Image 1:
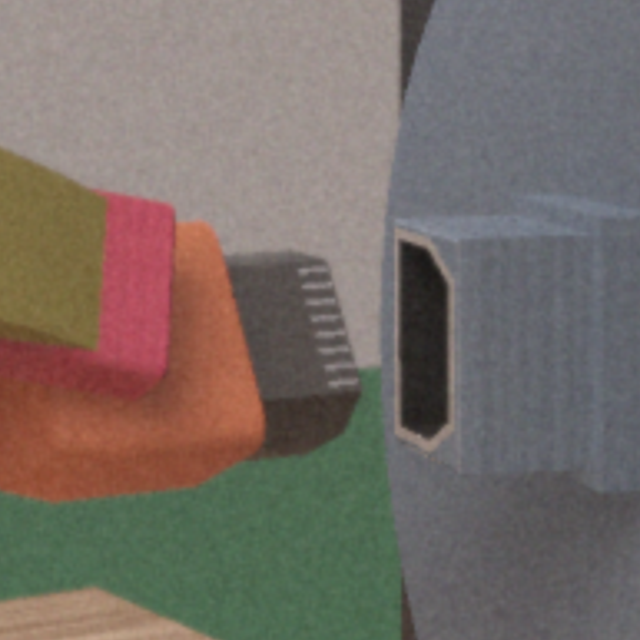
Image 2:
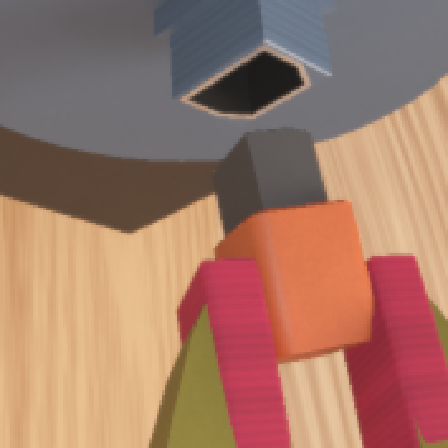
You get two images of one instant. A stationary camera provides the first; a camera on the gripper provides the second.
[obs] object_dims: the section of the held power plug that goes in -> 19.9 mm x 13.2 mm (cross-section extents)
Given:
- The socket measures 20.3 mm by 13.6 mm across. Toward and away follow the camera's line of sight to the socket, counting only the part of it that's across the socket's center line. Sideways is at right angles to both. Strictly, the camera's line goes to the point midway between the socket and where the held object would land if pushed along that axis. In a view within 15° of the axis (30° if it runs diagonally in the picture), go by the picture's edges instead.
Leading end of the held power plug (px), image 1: [314, 344]
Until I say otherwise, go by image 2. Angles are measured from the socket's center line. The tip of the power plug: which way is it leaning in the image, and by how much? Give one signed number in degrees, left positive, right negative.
9.0°
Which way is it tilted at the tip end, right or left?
left
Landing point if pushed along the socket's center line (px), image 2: [256, 88]
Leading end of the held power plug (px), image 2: [261, 149]
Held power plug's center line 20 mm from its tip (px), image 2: [287, 262]
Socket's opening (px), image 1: [423, 342]
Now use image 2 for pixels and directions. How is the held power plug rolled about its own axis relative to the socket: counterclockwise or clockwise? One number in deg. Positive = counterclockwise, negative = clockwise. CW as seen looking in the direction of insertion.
+26.8
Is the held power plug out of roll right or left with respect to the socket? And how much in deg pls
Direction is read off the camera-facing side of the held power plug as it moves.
26.8 degrees left
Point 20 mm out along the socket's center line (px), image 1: [240, 349]
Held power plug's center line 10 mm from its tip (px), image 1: [231, 351]
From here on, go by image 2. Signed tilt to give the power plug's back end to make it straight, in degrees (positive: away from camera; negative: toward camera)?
-10.1°
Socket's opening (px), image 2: [251, 88]
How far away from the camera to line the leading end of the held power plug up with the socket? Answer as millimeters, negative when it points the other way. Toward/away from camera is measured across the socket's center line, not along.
0
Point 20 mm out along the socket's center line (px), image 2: [259, 189]
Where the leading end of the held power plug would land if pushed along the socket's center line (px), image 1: [427, 340]
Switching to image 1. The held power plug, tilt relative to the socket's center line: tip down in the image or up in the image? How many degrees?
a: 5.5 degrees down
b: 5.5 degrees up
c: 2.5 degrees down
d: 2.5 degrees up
d
